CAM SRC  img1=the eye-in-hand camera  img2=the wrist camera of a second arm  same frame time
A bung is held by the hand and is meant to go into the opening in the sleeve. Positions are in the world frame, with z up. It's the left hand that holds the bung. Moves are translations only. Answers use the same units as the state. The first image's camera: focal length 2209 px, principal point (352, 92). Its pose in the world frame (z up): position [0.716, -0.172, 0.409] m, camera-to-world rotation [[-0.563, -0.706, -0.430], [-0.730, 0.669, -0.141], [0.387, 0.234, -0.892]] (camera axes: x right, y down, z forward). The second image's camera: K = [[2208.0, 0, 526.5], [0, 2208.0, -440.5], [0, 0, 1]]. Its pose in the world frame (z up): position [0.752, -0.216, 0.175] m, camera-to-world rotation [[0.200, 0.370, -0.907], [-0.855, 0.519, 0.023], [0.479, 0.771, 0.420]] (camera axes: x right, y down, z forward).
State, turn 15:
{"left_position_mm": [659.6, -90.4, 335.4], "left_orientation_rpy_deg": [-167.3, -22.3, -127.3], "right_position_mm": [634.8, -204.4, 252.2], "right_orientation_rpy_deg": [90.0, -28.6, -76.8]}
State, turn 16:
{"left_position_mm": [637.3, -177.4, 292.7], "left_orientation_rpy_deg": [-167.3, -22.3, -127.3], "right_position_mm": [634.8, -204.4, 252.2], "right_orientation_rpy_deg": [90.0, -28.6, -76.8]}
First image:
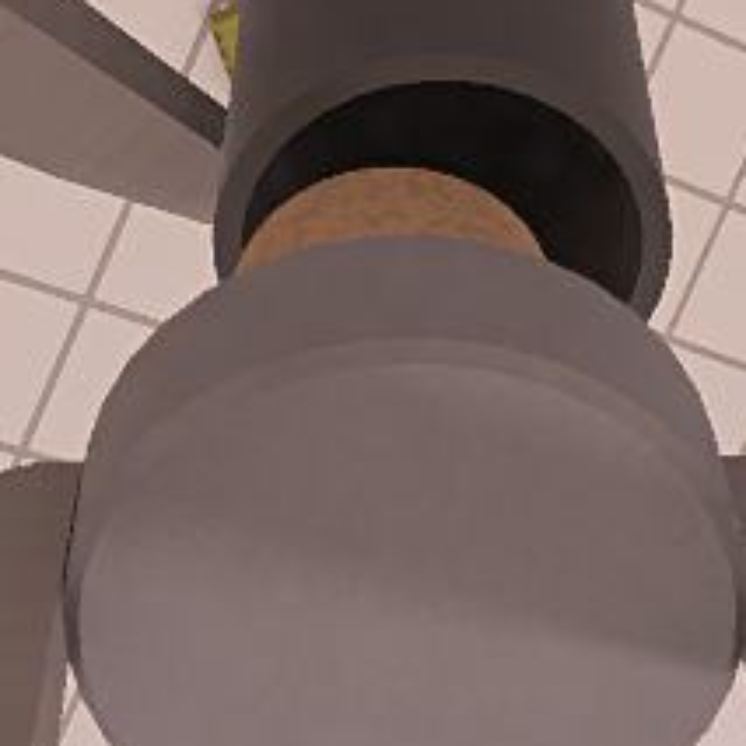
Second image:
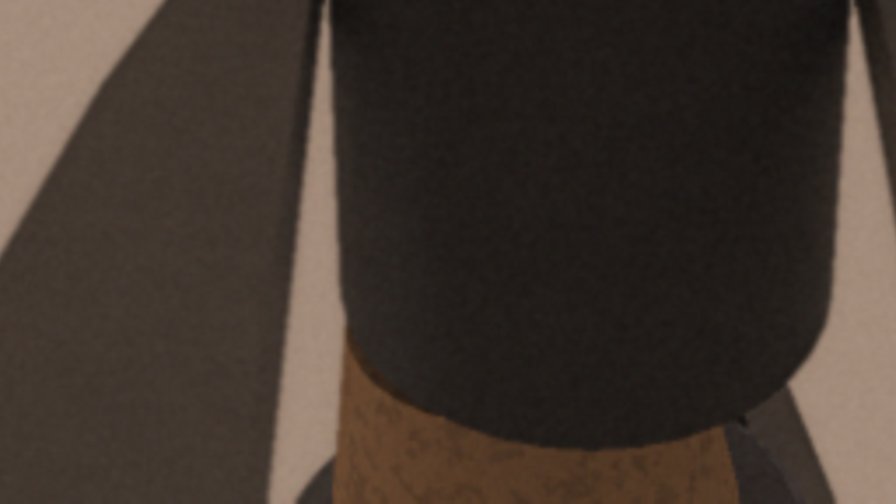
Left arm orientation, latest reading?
[-167.3, -22.3, -127.3]
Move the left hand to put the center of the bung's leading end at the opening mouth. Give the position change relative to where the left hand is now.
[0.6, -5.4, -0.1]
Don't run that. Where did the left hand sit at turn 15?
[659.6, -90.4, 335.4]
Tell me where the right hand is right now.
[634.8, -204.4, 252.2]
